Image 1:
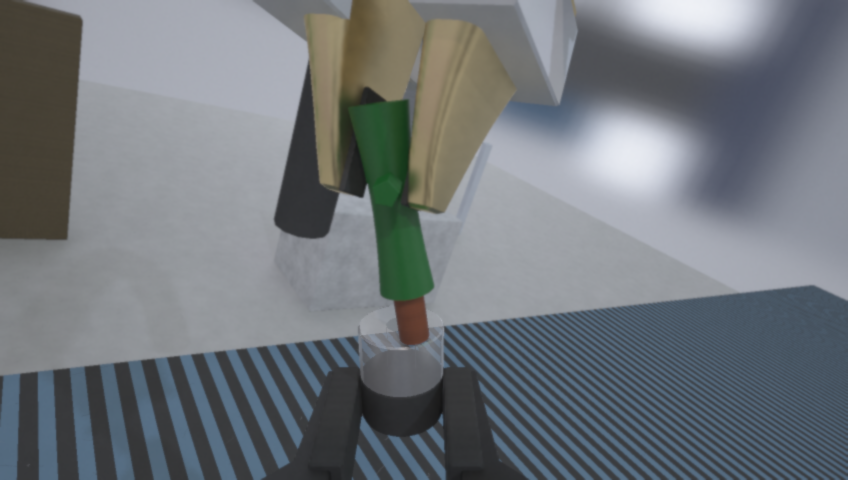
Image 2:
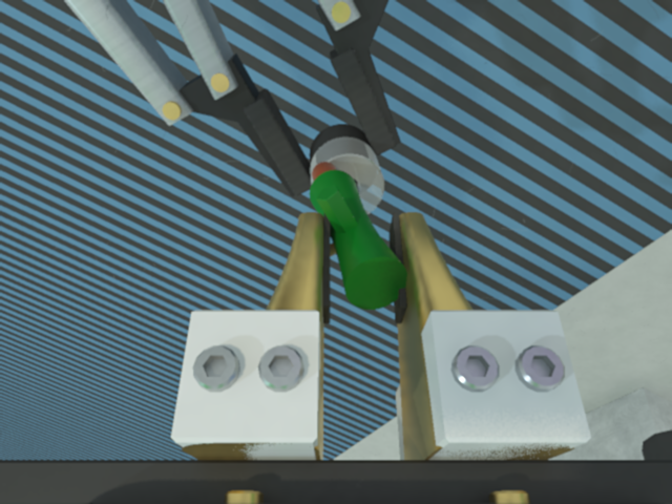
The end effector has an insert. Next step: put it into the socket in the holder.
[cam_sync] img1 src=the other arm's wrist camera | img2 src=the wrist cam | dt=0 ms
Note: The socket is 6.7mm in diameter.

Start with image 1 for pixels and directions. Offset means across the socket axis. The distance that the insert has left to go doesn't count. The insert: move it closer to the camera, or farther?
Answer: Farther
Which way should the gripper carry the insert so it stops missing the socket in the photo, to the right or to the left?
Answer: It should carry it to the left.
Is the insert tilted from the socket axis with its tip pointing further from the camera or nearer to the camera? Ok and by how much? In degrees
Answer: Nearer, 3.3 deg
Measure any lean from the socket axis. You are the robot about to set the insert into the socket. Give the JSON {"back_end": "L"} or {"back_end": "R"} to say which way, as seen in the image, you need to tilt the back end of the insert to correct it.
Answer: {"back_end": "R"}
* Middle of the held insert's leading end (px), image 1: [414, 337]
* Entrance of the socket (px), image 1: [401, 324]
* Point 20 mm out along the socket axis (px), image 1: [399, 242]
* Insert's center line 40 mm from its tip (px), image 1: [385, 149]
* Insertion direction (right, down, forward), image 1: [0.00, 0.93, 0.36]
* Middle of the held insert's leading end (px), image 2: [324, 173]
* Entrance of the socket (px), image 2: [348, 189]
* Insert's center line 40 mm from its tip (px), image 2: [364, 258]
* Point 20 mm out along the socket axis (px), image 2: [356, 227]
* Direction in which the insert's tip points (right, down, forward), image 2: [-0.20, -0.55, 0.81]
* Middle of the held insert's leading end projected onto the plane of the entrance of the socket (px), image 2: [323, 170]
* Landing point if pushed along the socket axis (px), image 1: [414, 343]
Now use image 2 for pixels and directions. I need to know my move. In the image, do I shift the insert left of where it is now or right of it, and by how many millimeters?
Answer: Right of it, 5.5 mm
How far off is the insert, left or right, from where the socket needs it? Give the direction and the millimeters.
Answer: 5.5 mm left
